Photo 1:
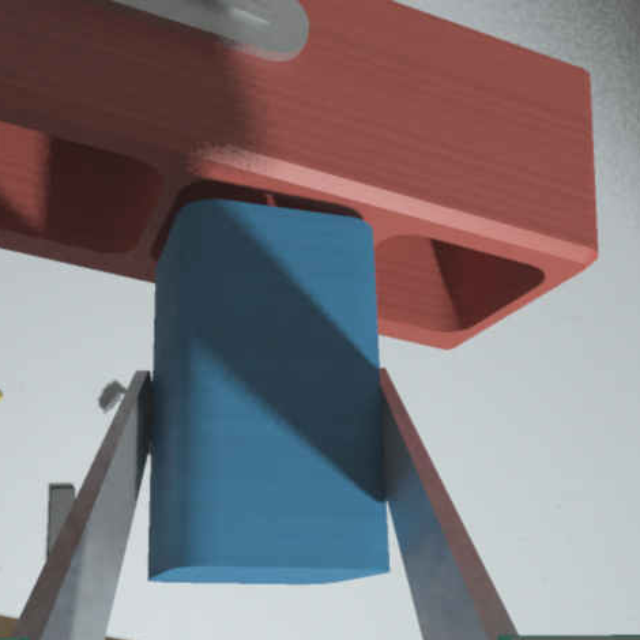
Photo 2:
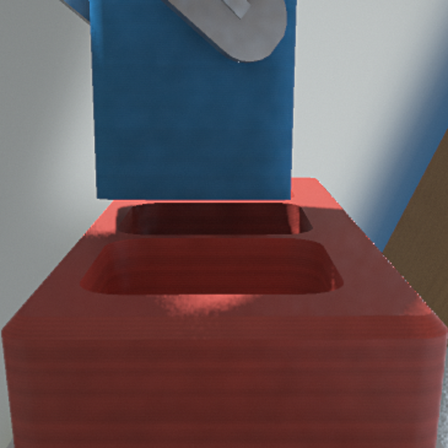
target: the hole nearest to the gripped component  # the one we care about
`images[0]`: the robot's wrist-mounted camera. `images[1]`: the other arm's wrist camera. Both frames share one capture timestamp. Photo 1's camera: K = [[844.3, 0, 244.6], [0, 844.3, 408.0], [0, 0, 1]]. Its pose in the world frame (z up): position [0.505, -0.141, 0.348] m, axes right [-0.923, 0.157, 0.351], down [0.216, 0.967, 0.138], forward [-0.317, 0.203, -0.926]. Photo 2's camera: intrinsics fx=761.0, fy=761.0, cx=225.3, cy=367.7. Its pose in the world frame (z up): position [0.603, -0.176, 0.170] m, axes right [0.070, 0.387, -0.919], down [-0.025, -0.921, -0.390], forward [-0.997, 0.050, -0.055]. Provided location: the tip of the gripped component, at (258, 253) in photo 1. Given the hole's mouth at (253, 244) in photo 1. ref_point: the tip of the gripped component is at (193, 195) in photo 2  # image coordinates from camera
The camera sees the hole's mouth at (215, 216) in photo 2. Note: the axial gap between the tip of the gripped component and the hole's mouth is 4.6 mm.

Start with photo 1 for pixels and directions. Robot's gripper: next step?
Tilt the gripped component's back end 5° left and 2° towards the camera, pivoting on its tip. Turn it 3° clockwise, as seen from its back end. Shift the gripped component 1.3 mm left and 4.7 mm away from the camera. Then guide it straight in.

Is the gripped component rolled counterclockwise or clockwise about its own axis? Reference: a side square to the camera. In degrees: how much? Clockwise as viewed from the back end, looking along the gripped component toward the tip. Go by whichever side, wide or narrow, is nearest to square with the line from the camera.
clockwise, 17°

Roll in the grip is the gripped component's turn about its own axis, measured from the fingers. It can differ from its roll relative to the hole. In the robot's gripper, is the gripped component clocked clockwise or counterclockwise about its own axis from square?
clockwise
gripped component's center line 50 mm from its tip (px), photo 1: (261, 492)
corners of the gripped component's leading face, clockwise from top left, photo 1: (185, 194), (384, 221), (315, 299), (150, 281)
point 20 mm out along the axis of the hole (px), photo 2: (215, 120)
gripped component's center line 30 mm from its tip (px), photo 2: (192, 46)
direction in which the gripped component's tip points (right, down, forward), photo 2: [-0.01, 0.96, 0.27]
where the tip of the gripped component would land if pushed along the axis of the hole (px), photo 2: (193, 216)
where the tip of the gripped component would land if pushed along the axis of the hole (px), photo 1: (260, 234)

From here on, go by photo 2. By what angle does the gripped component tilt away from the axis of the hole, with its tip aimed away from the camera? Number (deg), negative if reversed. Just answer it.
-6

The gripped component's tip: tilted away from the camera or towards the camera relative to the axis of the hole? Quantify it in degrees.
towards, 6°
